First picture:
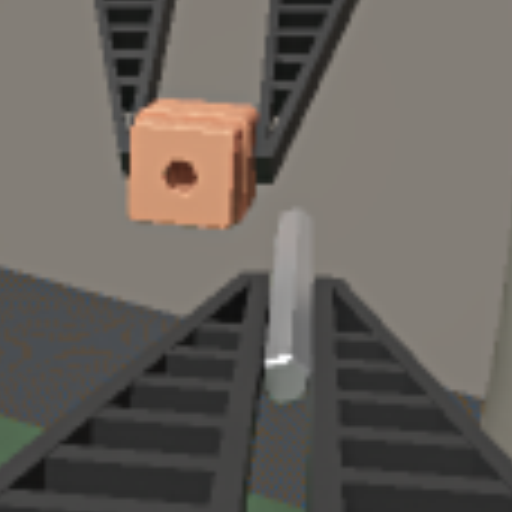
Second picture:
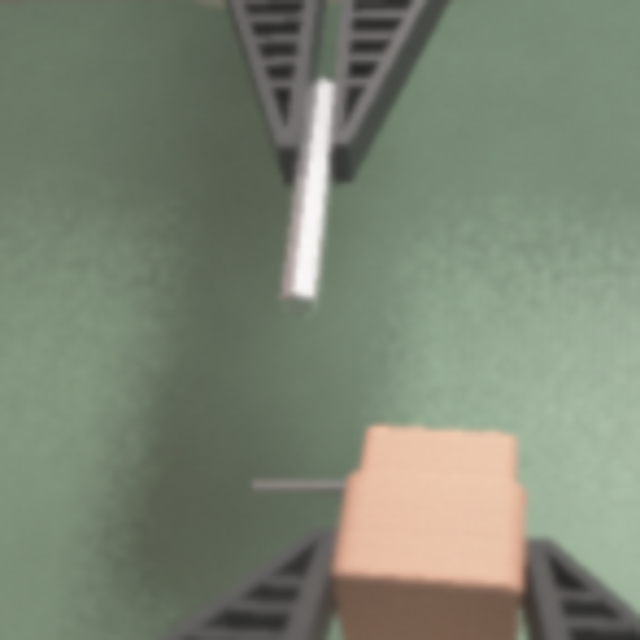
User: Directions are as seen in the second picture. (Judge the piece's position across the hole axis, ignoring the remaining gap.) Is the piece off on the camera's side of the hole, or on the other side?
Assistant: the other side

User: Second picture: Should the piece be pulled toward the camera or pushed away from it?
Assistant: pulled

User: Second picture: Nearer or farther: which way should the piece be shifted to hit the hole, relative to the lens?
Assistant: Nearer

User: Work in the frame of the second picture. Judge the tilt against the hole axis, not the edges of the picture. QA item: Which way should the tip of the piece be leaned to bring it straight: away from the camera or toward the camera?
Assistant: The tip should be leaned 2.2° away from the camera.

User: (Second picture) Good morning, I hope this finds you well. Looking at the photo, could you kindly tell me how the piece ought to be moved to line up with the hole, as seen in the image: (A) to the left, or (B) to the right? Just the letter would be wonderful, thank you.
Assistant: B

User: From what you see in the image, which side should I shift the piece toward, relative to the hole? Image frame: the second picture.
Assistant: The right

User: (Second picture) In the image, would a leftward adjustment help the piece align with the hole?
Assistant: No

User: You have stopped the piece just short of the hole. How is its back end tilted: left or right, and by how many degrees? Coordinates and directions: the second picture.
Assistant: Left, 4.9°

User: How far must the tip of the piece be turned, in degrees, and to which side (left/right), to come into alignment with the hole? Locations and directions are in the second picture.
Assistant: 4.9 degrees, left

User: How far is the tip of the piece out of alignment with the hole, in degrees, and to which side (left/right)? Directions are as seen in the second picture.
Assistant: 4.9 degrees, right
